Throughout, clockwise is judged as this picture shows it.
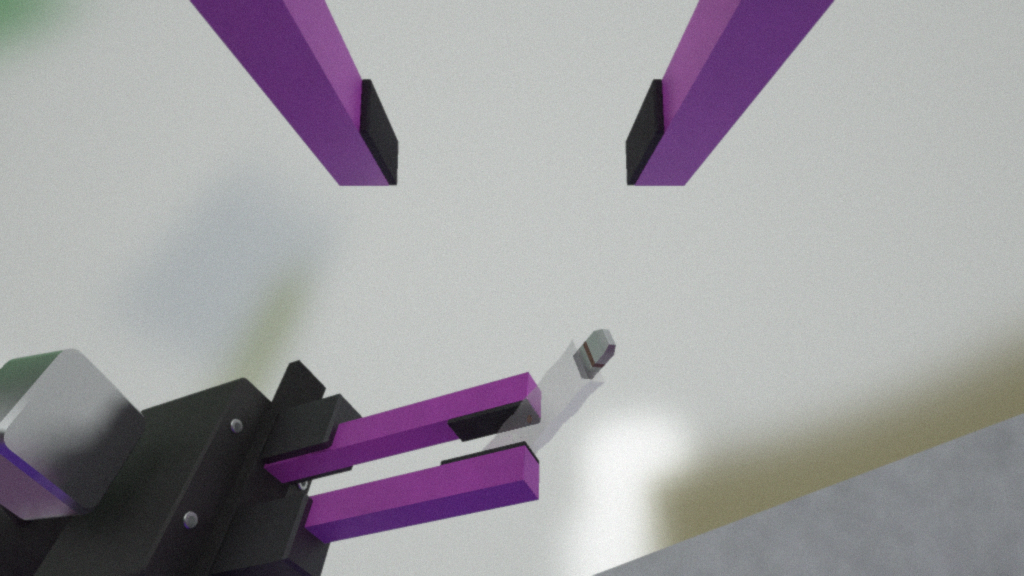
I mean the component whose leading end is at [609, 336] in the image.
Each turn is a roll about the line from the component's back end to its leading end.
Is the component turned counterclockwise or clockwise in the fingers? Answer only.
counterclockwise
